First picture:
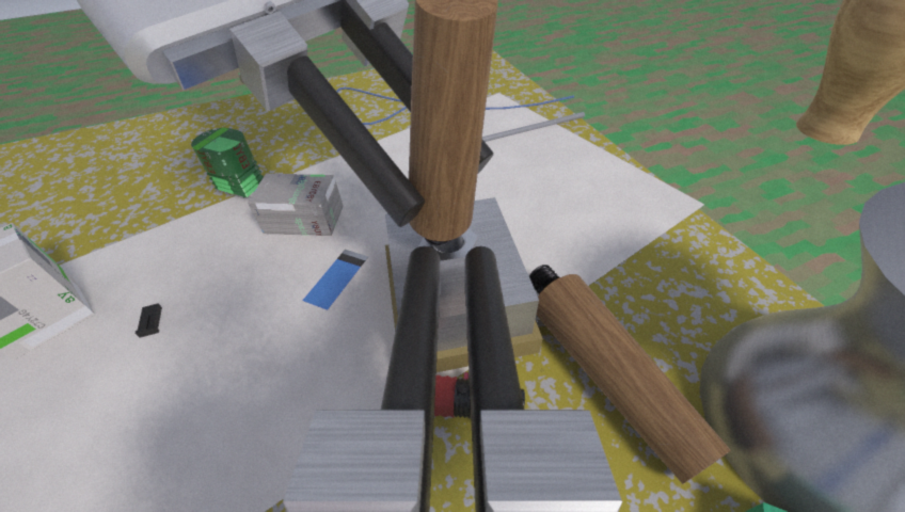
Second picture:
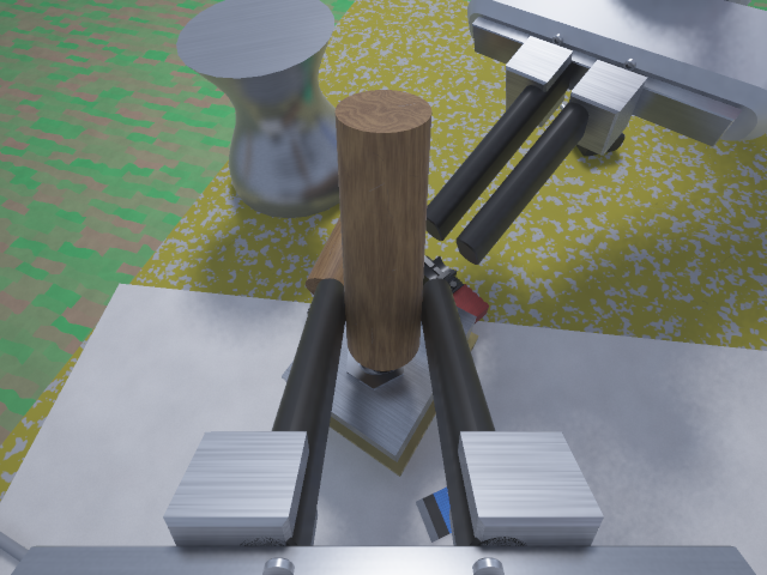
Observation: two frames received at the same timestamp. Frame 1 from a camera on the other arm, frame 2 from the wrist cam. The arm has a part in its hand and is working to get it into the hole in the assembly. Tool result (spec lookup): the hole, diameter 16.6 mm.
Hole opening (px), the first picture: (448, 240)
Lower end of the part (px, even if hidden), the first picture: (438, 235)
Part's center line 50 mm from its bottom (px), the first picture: (443, 168)
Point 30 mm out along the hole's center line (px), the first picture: (446, 196)
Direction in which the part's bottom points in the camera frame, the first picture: [-0.07, 0.53, 0.84]
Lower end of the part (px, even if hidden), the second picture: (383, 360)
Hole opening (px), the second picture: (375, 356)
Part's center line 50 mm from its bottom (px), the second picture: (383, 291)
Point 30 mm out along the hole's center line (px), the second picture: (370, 332)
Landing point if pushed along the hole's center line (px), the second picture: (383, 363)
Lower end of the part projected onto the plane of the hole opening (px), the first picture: (438, 240)
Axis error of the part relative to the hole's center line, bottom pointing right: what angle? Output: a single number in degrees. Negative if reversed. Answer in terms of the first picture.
-5
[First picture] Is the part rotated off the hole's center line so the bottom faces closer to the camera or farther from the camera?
Farther
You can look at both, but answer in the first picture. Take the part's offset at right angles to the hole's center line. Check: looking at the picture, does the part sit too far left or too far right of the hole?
Too far left
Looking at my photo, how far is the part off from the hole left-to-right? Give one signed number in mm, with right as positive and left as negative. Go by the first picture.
-5.3 mm
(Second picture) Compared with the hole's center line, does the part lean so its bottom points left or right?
Left
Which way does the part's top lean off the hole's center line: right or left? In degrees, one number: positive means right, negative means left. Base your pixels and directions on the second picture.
+5
